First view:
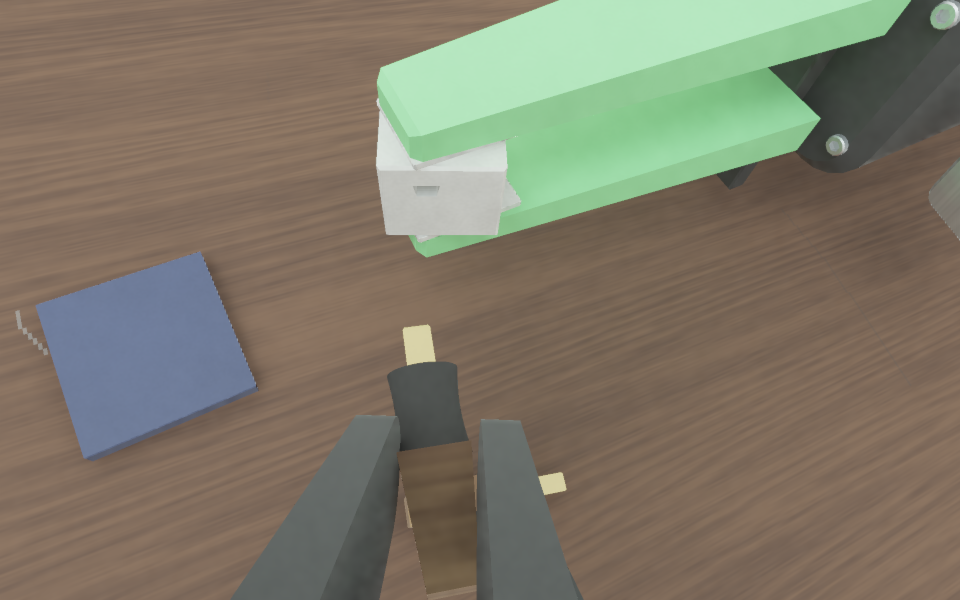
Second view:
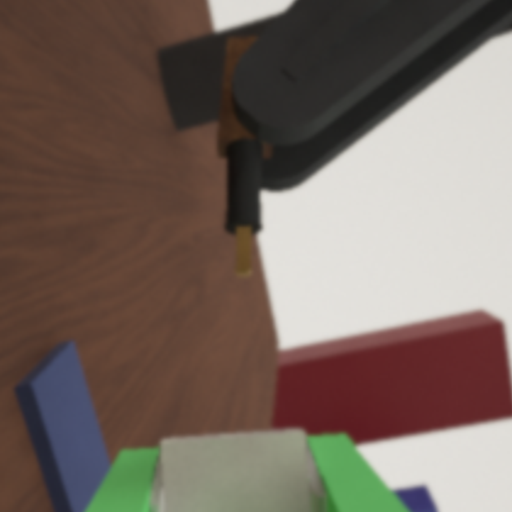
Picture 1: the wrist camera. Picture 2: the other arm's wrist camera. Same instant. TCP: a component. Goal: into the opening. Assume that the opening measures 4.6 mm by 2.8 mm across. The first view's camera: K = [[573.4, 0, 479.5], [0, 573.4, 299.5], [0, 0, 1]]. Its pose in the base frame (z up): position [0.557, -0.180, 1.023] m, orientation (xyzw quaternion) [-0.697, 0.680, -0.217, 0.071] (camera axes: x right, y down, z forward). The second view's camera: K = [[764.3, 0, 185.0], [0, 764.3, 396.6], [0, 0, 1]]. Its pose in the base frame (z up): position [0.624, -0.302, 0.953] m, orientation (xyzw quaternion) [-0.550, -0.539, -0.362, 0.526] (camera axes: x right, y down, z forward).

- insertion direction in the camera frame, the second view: [0.07, 0.99, -0.15]
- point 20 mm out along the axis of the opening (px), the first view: [425, 294]
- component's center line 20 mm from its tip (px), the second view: [244, 145]
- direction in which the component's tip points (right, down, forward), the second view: [-0.01, 1.00, -0.01]
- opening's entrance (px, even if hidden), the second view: [258, 440]
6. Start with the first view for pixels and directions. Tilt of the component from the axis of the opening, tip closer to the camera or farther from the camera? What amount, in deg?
5.5° farther
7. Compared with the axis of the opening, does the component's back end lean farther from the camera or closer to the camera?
closer
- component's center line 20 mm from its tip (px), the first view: [435, 461]
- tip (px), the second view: [243, 274]
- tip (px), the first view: [416, 329]
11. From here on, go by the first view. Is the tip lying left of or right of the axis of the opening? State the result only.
left
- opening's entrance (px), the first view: [426, 191]
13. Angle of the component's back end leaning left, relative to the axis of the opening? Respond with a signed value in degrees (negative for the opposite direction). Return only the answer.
-7.9
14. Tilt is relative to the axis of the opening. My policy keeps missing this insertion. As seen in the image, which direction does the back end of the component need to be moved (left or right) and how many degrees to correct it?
Left, 7.9 degrees
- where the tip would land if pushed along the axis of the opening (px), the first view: [418, 191]
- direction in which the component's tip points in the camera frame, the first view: [-0.18, -0.82, 0.54]
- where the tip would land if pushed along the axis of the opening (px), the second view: [256, 441]
